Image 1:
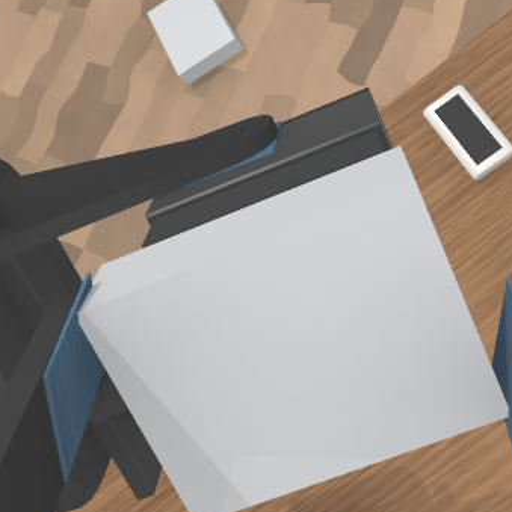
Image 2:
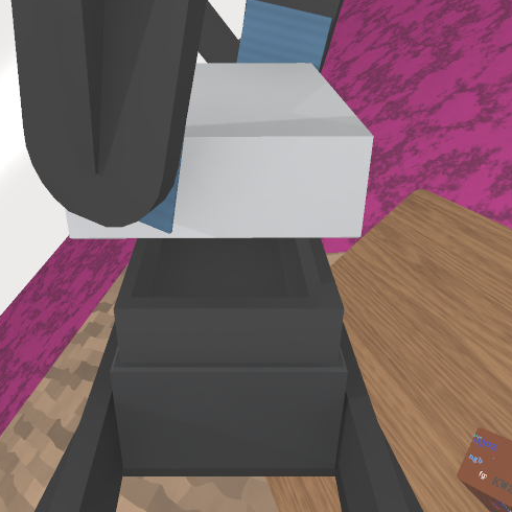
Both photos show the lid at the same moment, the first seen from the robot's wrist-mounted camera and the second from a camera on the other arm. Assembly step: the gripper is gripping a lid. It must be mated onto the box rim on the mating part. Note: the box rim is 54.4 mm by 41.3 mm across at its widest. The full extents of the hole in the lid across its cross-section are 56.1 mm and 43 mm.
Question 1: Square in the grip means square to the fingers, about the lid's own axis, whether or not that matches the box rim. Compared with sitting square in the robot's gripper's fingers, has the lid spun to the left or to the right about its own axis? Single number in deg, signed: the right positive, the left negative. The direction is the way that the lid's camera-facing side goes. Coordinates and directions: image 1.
-24

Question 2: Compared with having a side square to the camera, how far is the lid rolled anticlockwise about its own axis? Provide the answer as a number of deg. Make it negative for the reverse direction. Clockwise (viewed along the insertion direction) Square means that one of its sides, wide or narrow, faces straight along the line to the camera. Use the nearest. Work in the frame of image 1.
+24

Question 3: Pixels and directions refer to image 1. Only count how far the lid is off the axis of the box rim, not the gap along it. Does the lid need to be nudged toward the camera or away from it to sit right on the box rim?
Away from it

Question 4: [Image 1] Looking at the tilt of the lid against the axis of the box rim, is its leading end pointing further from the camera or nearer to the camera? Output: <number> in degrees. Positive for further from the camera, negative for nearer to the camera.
0

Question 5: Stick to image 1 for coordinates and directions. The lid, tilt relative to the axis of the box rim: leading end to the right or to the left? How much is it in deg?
0 degrees
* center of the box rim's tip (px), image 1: x=298, y=281
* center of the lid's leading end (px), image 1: x=298, y=310
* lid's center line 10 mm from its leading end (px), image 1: x=297, y=340
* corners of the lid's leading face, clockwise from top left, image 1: x=102, y=264, x=400, y=145, x=486, y=355, x=208, y=455
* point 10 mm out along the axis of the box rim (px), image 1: x=298, y=306
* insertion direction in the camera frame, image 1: [0.01, -0.28, 0.96]
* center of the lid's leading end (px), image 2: x=218, y=169
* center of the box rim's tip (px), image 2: x=228, y=233
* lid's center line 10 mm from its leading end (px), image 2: x=218, y=124
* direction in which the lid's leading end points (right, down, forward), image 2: [0.00, 0.91, 0.42]
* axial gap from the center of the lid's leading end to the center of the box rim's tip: 15 mm
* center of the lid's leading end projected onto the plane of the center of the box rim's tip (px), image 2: x=219, y=231
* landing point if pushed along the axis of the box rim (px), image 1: x=298, y=271

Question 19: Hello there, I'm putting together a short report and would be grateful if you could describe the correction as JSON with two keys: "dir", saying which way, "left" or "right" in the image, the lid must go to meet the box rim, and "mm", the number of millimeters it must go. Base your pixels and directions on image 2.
{"dir": "right", "mm": 2}

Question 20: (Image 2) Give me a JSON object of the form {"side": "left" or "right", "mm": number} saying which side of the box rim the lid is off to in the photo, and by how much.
{"side": "left", "mm": 2}
